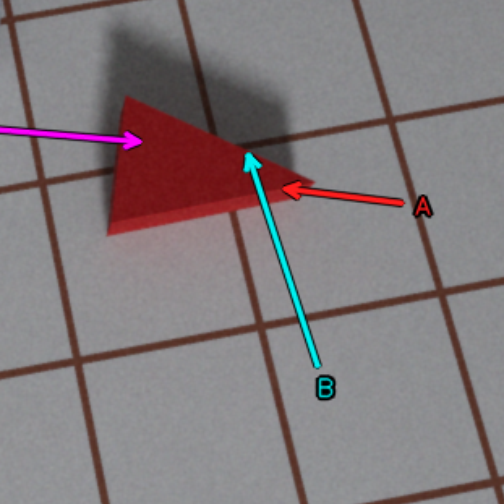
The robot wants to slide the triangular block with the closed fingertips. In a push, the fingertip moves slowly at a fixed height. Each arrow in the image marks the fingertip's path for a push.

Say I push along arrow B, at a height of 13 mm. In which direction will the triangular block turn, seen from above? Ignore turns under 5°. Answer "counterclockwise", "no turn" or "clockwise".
counterclockwise
